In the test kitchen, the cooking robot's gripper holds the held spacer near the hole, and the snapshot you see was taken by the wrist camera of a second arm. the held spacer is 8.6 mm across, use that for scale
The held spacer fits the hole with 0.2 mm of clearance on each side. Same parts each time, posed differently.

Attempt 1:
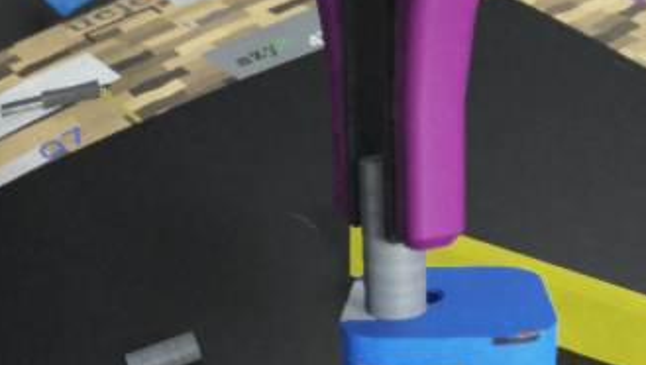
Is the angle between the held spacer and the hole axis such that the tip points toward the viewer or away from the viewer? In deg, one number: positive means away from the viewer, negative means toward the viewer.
1
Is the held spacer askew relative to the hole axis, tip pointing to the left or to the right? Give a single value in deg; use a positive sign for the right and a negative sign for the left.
-1
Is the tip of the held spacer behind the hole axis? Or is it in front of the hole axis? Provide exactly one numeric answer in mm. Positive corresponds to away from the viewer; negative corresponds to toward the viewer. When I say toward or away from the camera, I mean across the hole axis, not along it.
-6
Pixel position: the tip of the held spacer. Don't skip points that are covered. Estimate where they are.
(395, 308)
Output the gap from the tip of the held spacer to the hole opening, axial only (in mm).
0

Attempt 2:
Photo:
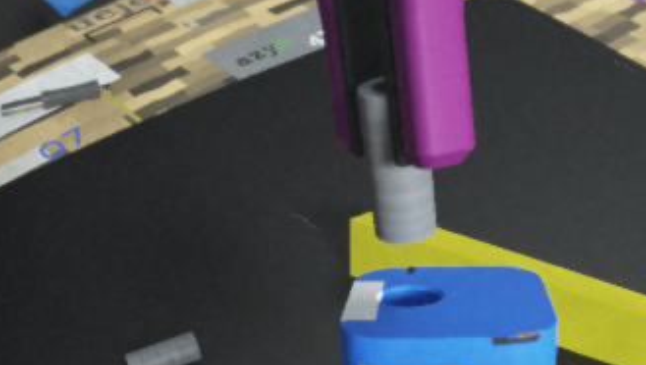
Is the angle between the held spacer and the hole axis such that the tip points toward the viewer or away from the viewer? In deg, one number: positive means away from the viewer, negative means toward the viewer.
15
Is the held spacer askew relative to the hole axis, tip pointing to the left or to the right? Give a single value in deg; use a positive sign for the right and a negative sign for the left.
4
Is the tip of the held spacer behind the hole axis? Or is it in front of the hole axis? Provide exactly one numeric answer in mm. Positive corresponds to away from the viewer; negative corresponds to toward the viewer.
-3
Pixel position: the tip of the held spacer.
(405, 229)
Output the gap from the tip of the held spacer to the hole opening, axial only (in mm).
11

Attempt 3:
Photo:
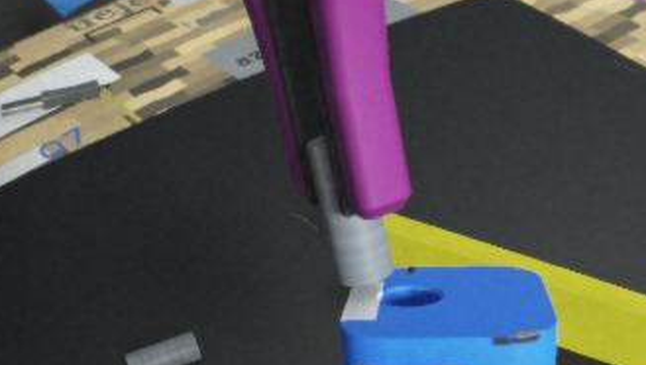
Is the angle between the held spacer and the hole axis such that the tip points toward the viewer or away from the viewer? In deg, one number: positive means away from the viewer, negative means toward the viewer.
5
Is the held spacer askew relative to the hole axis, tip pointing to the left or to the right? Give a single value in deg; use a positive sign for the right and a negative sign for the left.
9
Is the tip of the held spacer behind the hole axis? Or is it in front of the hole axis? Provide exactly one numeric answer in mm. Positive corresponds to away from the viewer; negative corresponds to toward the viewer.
2
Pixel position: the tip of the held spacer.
(365, 274)
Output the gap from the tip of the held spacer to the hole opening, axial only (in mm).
3
